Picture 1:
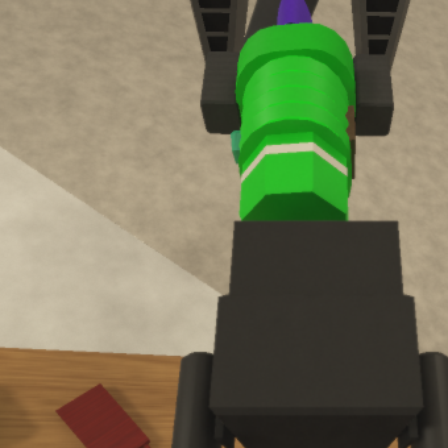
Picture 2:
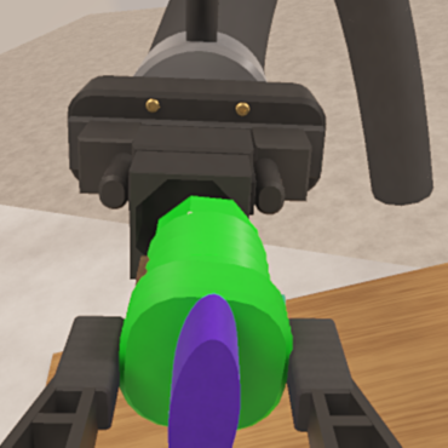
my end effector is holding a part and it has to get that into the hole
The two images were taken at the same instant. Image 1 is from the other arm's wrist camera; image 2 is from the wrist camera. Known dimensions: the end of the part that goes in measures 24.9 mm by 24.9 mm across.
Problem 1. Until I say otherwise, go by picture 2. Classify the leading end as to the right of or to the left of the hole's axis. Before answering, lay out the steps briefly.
Leading end at (206, 240), hole at (188, 229)
Gap along the axis ≈ 9.2 mm
Pushed straight in, it lands at (206, 225)
Its miss has a component of 17.8 px to the right
Scale that way ≈ 3.71 px/mm
Offset = 17.8 / 3.71 = 4.8 mm
=> right
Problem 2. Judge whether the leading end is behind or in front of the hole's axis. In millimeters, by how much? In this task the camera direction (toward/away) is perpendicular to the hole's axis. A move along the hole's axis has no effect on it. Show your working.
Picture 2: leading end at (206, 240), hole at (188, 229)
Picture 1: leading end at (295, 232), hole at (316, 268)
Let g be the gap along the axis, d the offset away from picture 2's camera, and s the offset to the right in picture 2
s ≈ 4.8 mm
In picture 2 it looks 2.5 mm out along the axis: 0.43 g + 0.9 d - 0.03 s = 2.5
In picture 1 it looks 8.3 mm out along the axis: 0.82 g - 0.57 d - 0.01 s = 8.3
Solving: g = 9.2 mm, d = -1.4 mm
=> in front, 1.4 mm
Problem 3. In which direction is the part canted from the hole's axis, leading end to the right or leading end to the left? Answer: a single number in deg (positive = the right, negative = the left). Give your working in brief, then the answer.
Leading end at (206, 240)
50 mm back along its center line: (204, 371)
If it were straight, that would be at (203, 367)
The difference has a component of 1.6 px to the right
At about 5.61 px/mm, that's 1.6 / 5.61 = 0.3 mm
Its back end leans asin(0.3 / 50) = 0° that way
=> 0
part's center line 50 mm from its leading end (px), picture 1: (297, 84)
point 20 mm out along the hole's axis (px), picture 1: (316, 199)
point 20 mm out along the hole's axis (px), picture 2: (185, 265)
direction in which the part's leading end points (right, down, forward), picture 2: [-0.01, -0.34, 0.94]
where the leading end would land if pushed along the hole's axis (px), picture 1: (295, 265)
